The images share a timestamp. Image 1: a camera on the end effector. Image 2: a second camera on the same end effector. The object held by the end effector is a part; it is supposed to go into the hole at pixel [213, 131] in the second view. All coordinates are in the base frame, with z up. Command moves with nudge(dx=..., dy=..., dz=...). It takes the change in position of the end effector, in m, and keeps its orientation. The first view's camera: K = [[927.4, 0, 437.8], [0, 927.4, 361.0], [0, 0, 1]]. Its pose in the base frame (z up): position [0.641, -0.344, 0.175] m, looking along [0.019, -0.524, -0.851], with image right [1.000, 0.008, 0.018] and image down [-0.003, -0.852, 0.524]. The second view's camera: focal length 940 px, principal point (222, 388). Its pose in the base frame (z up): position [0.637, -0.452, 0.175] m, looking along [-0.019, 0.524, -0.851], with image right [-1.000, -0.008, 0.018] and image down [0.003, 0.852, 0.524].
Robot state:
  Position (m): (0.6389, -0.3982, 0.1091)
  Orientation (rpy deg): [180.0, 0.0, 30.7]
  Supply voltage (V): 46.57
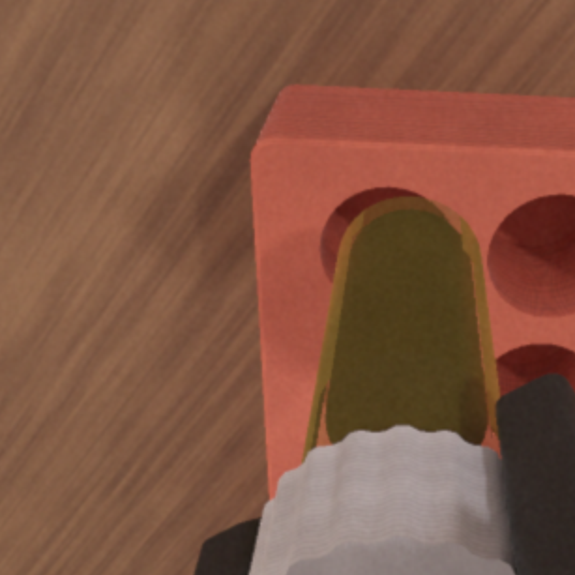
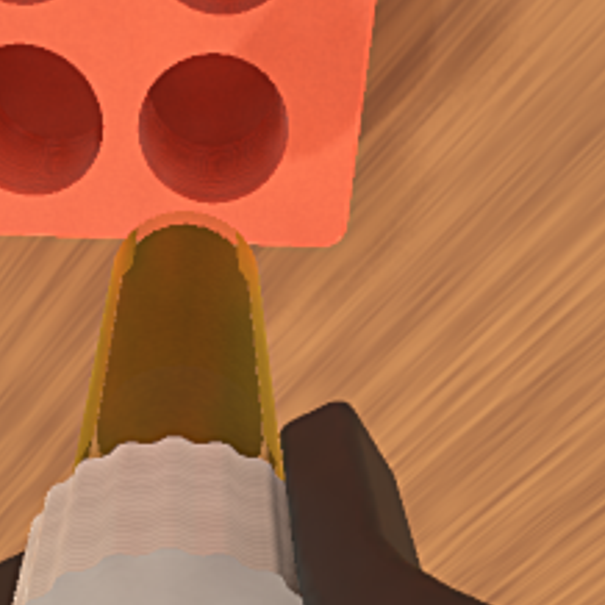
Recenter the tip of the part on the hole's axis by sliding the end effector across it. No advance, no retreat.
nudge(dx=-0.0040, dy=-0.0115, dz=0.0000)
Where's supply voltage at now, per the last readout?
46.57 V
